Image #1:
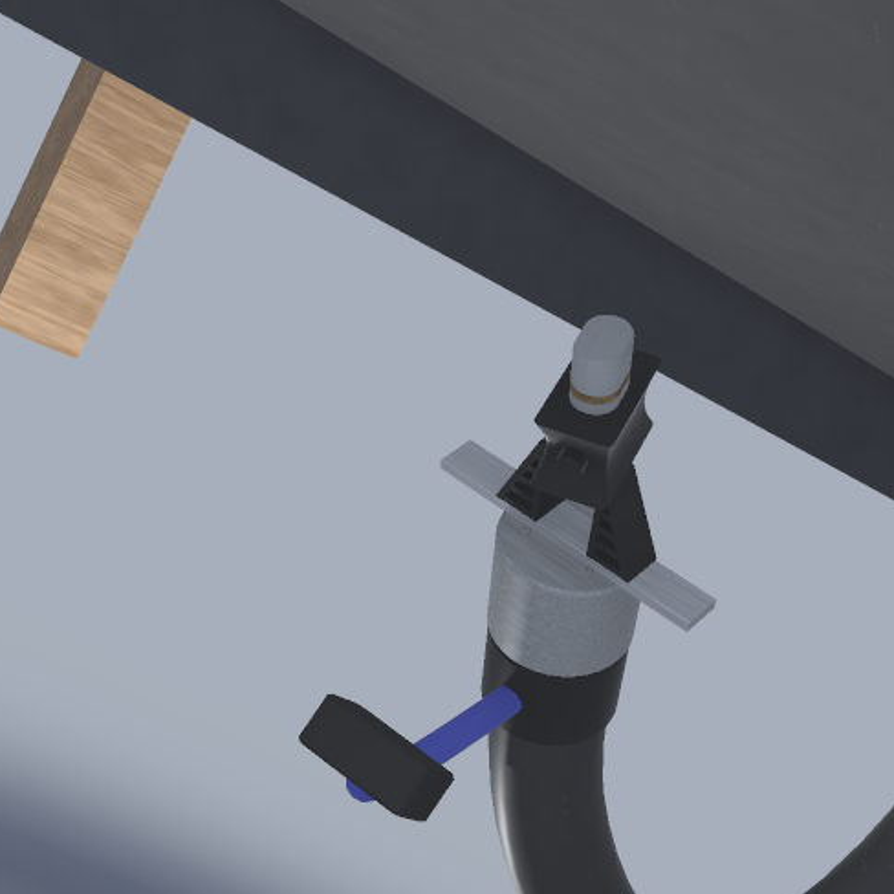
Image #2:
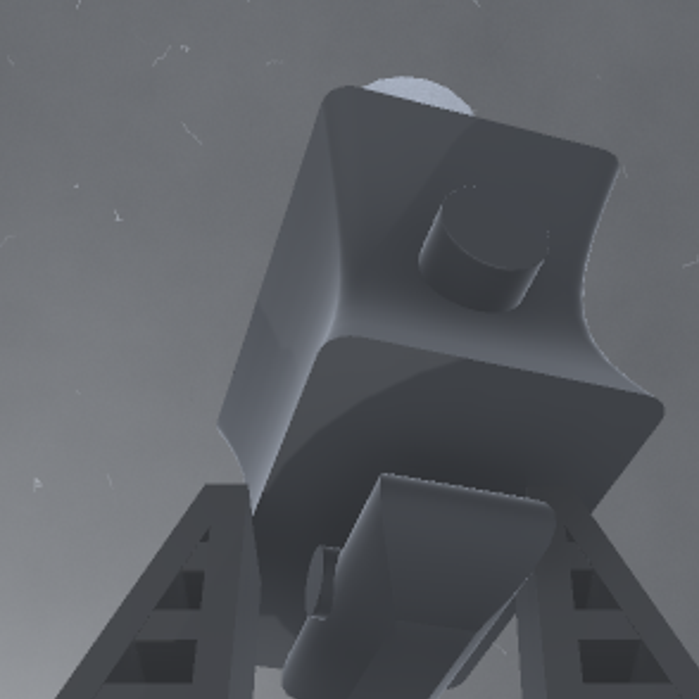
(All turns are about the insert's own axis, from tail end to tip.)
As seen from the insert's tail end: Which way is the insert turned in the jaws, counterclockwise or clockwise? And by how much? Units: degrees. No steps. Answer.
clockwise, 18°
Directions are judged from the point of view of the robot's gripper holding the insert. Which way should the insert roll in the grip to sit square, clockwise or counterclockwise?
counterclockwise
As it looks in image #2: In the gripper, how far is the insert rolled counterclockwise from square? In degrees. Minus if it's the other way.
-18
